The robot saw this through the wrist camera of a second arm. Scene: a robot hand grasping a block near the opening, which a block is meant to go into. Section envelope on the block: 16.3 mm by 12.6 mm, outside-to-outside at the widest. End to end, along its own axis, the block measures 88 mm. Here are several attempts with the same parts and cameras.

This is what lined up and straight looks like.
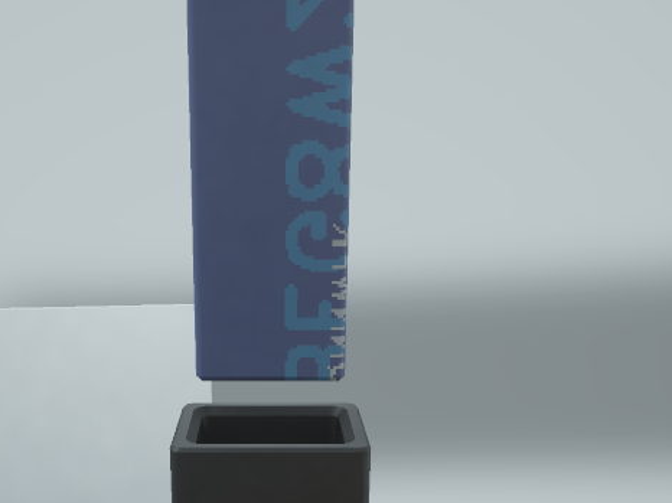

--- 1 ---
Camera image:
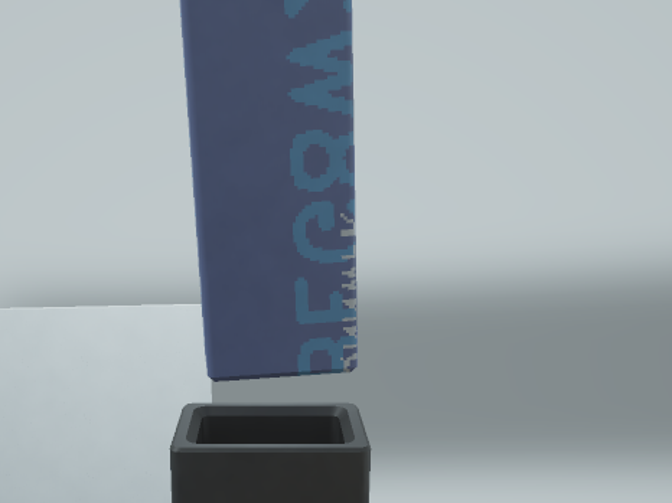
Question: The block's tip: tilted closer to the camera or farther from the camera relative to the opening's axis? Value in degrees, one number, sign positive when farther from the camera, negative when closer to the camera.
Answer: +1.7
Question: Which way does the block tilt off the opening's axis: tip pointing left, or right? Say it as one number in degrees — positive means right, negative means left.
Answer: +2.7
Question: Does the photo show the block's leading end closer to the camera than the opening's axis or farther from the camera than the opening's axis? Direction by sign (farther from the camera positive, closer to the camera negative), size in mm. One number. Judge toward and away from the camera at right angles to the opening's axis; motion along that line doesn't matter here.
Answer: -1.4
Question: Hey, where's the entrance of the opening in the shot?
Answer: (270, 423)
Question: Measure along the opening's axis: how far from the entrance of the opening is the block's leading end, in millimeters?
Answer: 7.6 mm

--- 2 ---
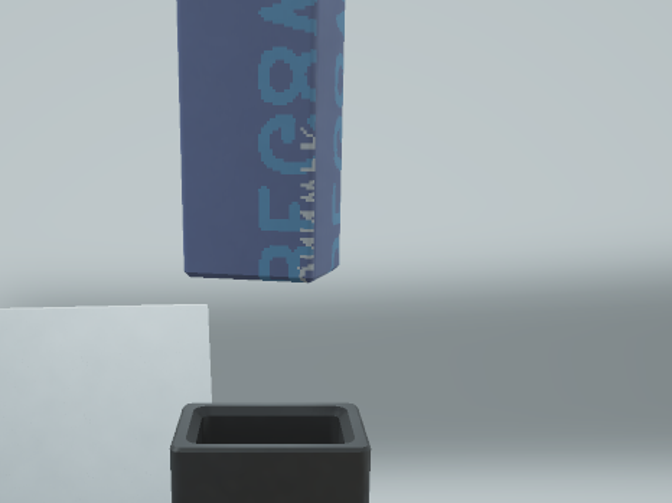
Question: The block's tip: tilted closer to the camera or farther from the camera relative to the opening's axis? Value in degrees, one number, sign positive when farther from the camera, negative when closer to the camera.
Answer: 0.0
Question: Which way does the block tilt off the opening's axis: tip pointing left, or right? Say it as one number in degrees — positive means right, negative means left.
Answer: 0.0
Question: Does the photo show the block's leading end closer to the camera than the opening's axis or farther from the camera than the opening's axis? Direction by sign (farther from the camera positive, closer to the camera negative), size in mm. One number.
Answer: +10.3
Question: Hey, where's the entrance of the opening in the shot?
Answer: (270, 423)
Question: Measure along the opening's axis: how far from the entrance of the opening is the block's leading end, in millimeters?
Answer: 16.0 mm

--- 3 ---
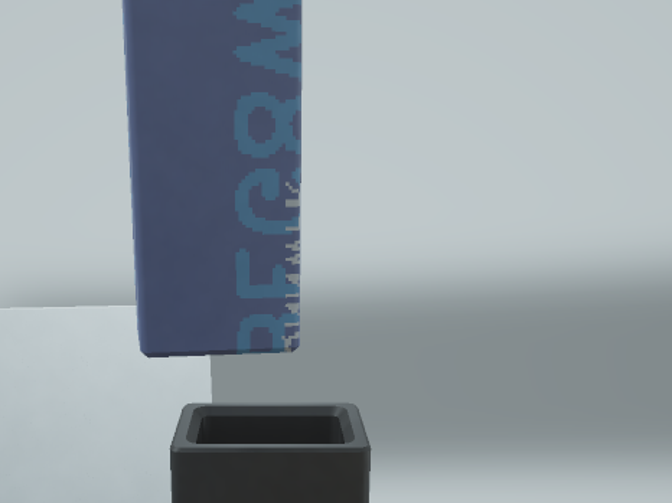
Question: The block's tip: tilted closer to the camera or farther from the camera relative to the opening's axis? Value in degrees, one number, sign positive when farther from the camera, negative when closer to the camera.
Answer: +0.2
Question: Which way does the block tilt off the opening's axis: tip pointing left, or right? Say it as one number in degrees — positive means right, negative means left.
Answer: +0.1
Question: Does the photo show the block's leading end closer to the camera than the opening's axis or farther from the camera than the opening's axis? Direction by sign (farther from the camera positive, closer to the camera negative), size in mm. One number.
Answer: -6.0
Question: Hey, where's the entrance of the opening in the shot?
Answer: (270, 423)
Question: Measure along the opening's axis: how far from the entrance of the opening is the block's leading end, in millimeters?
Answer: 10.9 mm

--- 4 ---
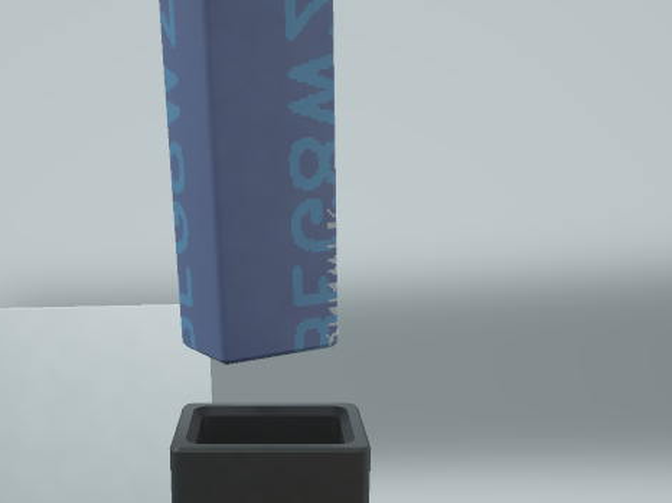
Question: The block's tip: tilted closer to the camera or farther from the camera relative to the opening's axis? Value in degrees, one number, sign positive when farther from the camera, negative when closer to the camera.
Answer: +0.9
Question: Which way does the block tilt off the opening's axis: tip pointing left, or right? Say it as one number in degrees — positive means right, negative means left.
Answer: +2.1
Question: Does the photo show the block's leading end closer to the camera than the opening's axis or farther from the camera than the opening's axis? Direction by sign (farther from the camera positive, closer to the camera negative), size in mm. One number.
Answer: +11.3
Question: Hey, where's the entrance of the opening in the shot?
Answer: (270, 423)
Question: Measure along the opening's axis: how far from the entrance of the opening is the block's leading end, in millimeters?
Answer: 6.7 mm

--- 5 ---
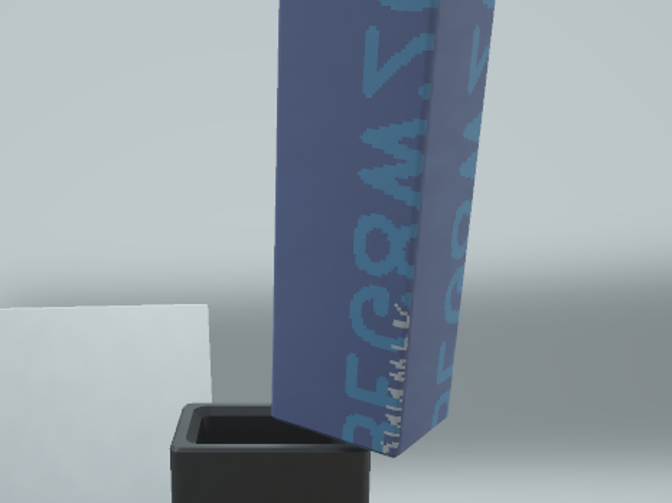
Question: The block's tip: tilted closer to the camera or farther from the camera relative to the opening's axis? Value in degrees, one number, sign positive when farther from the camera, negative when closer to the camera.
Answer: +9.4
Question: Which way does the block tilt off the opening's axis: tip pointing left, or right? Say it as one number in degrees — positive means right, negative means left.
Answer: -1.4
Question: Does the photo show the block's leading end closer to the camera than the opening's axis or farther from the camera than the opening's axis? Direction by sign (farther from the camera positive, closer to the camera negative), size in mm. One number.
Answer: -3.5
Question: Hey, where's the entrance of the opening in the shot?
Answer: (270, 423)
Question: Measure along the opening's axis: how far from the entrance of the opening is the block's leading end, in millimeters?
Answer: 1.6 mm

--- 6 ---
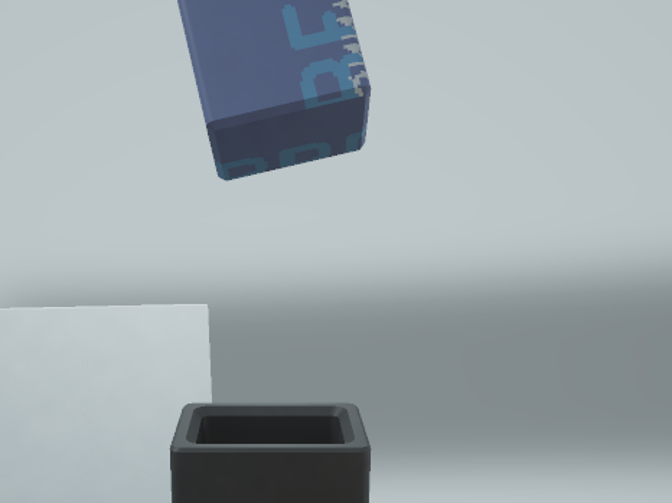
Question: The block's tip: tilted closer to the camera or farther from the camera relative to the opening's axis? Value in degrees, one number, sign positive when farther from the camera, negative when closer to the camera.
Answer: -27.9
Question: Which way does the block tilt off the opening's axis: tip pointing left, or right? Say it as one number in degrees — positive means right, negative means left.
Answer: +12.9
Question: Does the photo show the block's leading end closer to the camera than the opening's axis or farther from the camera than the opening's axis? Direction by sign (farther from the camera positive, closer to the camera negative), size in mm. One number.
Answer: -4.9
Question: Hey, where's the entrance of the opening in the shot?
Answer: (270, 423)
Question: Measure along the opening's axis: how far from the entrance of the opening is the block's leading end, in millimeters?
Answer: 31.6 mm

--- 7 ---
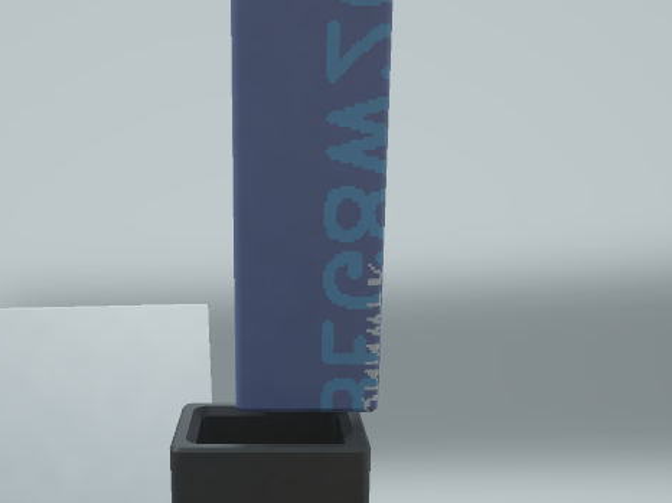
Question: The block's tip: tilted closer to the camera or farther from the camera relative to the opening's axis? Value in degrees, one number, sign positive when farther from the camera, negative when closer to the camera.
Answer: 0.0
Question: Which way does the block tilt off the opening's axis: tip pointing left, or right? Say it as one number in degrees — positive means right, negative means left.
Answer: 0.0
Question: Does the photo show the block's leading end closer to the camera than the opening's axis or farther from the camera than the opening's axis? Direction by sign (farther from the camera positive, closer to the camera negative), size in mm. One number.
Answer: +3.5
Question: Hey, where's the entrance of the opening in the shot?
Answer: (270, 423)
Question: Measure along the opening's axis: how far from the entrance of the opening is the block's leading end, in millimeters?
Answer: 2.0 mm
